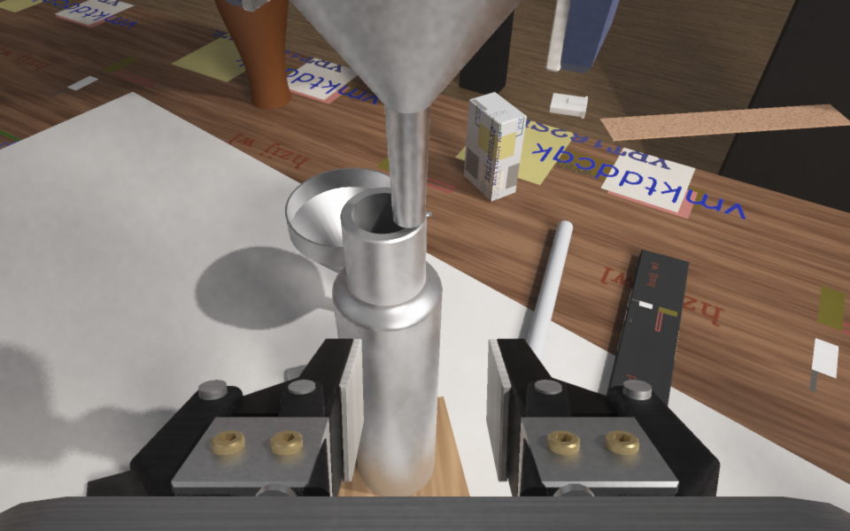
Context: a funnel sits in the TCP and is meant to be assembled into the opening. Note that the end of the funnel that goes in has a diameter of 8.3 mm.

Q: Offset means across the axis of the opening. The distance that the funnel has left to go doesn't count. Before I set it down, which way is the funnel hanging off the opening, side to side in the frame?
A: Right
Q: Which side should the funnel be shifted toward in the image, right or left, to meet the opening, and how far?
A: Left, 5.3 mm
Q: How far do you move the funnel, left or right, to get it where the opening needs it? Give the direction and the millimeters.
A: 5.3 mm left
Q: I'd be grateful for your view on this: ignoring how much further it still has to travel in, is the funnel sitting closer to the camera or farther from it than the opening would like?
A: closer
